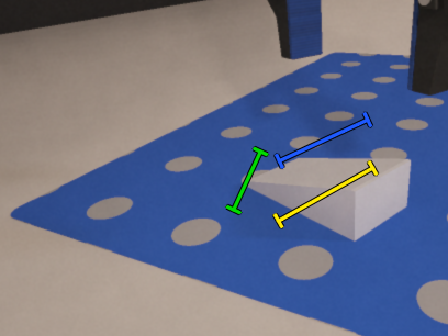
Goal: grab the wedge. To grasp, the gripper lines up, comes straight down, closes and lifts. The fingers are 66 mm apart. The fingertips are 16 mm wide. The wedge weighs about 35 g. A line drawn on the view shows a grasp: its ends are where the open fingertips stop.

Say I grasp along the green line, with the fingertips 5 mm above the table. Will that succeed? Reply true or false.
false
